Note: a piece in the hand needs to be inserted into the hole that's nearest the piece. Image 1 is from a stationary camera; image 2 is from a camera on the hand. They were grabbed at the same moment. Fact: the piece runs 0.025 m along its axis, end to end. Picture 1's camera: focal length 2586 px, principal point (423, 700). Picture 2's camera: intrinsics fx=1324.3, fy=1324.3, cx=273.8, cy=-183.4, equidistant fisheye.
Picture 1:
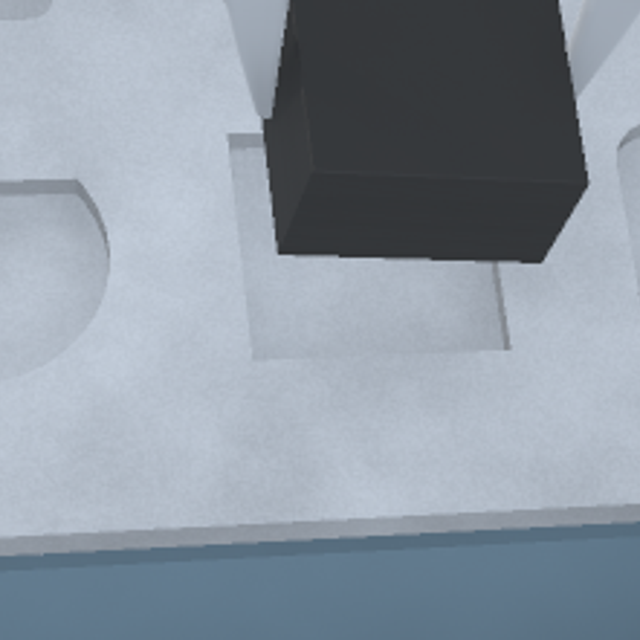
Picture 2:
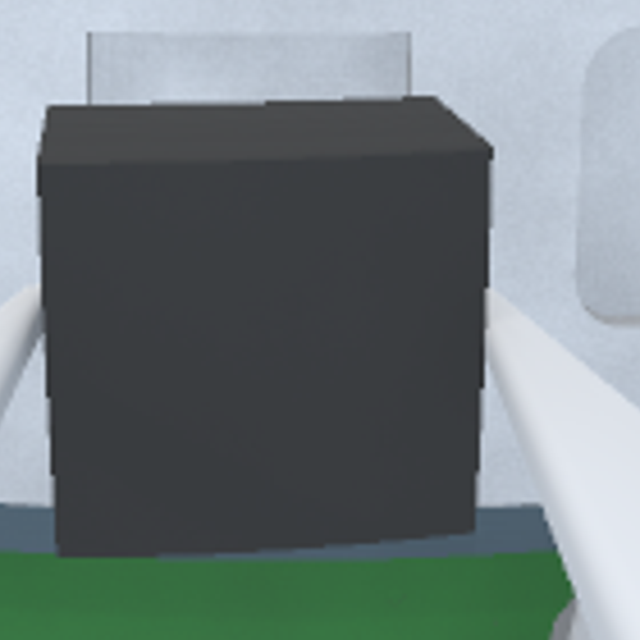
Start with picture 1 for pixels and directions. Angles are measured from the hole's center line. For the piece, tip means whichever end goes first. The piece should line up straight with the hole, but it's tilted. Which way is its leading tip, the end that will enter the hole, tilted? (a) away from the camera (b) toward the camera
b
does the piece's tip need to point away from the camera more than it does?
yes
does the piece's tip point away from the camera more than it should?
no
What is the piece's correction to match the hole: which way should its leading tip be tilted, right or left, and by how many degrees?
Right, 7 degrees
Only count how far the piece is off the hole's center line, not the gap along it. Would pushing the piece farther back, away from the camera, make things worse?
No
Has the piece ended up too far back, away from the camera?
No
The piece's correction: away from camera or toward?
Away from the camera.
